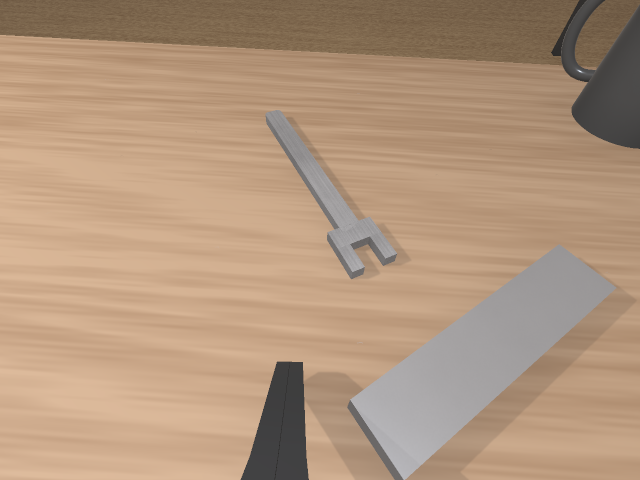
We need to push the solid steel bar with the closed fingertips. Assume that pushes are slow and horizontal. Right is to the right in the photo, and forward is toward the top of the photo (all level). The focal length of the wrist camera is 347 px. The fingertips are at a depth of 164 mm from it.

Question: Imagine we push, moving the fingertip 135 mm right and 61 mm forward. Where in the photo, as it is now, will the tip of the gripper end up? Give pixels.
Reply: (528, 264)

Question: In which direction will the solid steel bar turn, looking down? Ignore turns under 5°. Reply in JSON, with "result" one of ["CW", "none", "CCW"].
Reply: {"result": "none"}

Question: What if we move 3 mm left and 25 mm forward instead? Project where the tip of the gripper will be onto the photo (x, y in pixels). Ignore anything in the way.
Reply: (287, 319)
